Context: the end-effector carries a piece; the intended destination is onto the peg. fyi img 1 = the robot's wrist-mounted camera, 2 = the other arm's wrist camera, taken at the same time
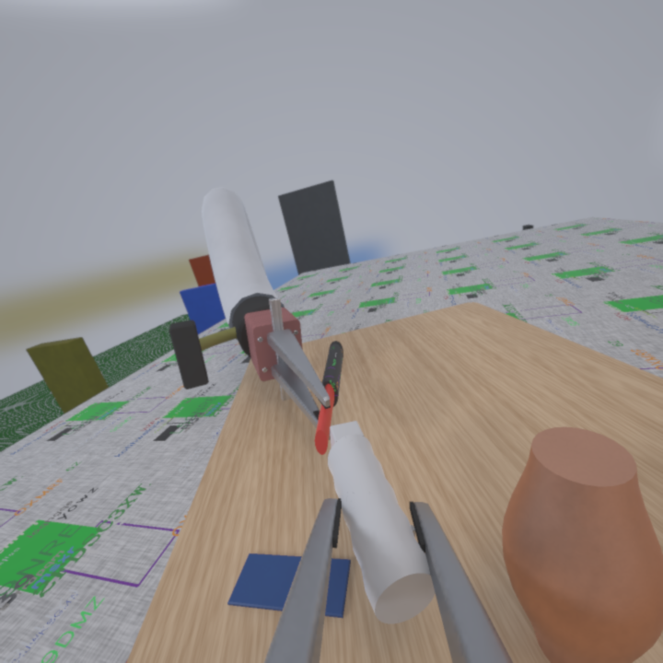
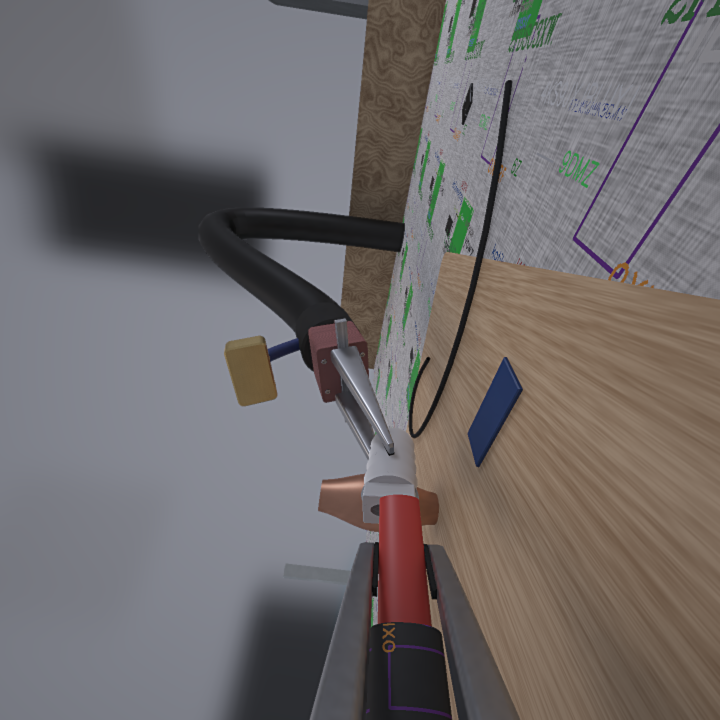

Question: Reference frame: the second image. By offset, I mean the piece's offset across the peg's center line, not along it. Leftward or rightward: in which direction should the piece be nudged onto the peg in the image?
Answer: Rightward
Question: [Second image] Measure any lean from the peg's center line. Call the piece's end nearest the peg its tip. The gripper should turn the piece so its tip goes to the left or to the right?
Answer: So the tip goes to the right.
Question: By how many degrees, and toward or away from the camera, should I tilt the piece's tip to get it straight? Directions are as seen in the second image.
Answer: 19 degrees, away from the camera.
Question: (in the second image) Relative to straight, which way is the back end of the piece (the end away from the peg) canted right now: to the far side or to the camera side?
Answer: Far side
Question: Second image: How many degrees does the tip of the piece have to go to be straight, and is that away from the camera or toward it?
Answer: 19°, away from the camera
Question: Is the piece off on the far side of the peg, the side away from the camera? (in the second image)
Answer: Yes
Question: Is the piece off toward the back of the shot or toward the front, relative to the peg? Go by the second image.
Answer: Toward the back
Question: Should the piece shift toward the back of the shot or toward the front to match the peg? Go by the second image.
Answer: Toward the front
